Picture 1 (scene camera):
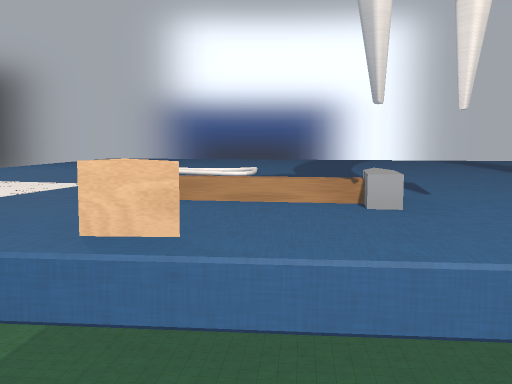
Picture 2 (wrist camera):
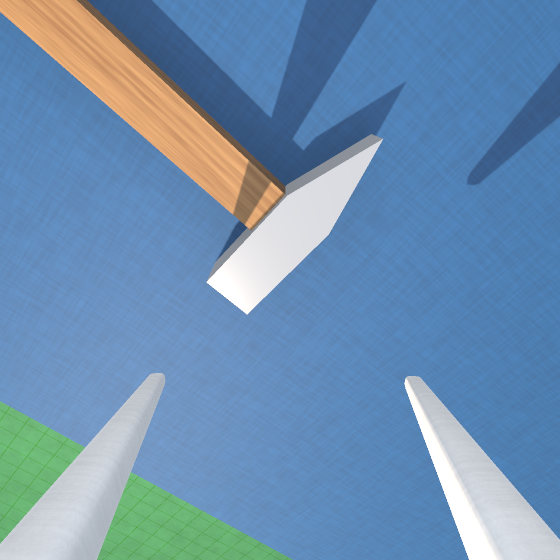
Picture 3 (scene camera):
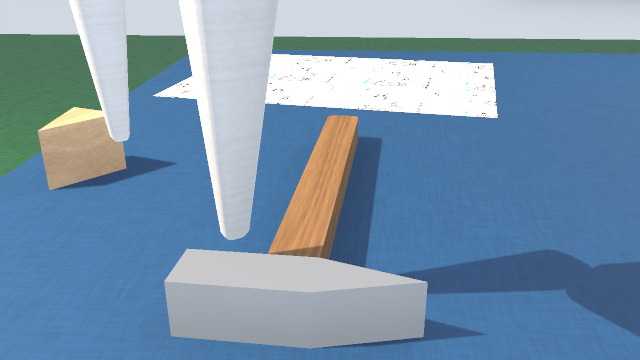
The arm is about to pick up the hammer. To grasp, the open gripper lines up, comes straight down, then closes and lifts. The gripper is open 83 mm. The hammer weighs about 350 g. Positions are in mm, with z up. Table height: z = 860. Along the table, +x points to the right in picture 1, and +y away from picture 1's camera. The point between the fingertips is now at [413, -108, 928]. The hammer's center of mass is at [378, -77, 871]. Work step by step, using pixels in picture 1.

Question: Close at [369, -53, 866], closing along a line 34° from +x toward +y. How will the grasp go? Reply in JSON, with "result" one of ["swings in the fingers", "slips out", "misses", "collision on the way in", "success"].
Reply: Open fingertips: [299, 194] and [377, 188]
Their height above the table: 6 mm
Way in: a finger hits the hammer at [301, 179].
Answer: {"result": "collision on the way in"}
